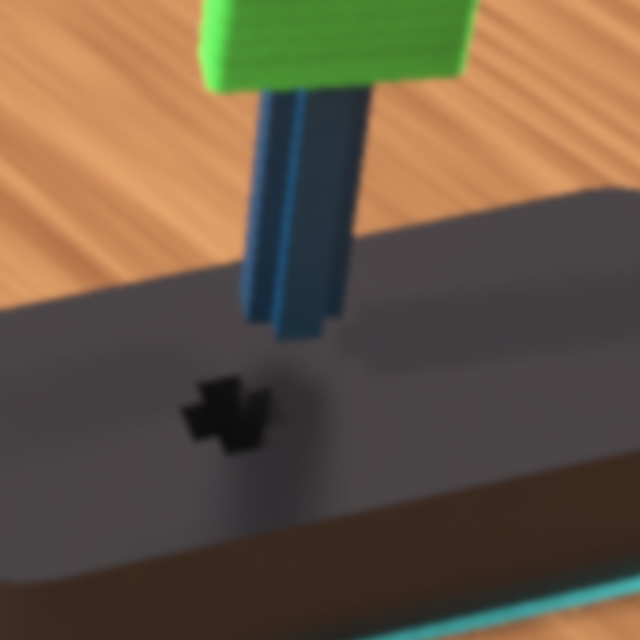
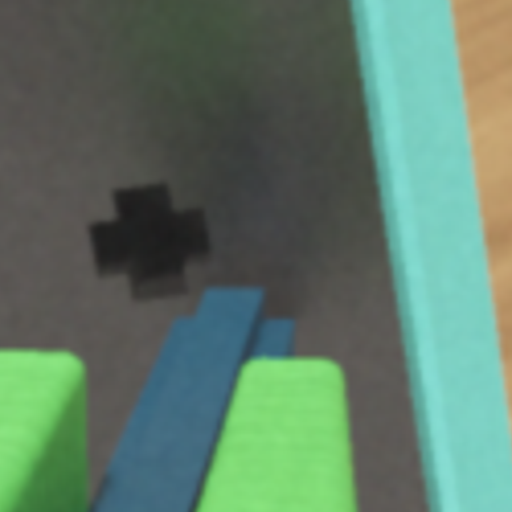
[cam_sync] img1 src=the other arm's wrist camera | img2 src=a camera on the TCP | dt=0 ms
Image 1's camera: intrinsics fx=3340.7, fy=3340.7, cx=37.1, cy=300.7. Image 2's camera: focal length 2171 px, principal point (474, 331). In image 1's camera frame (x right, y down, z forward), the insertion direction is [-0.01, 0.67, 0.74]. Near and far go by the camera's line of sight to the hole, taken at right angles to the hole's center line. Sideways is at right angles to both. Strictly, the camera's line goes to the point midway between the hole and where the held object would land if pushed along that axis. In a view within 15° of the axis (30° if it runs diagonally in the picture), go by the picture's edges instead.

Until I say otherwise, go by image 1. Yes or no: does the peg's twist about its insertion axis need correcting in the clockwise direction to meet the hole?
No

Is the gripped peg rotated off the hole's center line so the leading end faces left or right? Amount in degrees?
left, 1 degree

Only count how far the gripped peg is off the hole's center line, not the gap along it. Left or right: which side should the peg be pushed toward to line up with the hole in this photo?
left

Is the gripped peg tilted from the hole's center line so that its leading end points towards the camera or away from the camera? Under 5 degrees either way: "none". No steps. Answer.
none

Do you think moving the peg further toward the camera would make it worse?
No
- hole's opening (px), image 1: (233, 414)
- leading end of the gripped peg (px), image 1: (290, 306)
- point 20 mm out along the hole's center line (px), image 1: (245, 266)
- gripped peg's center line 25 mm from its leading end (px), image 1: (313, 117)
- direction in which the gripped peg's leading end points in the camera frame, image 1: [-0.02, 0.65, 0.76]
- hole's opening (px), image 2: (150, 242)
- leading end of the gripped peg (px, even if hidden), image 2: (235, 343)
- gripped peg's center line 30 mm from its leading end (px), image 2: (185, 487)
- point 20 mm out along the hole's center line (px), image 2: (115, 315)
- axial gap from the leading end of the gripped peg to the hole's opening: 6.3 mm
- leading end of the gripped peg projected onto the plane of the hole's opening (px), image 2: (242, 320)
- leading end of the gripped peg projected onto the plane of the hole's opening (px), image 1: (285, 351)

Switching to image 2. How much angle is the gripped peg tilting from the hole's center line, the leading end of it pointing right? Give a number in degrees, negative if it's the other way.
1
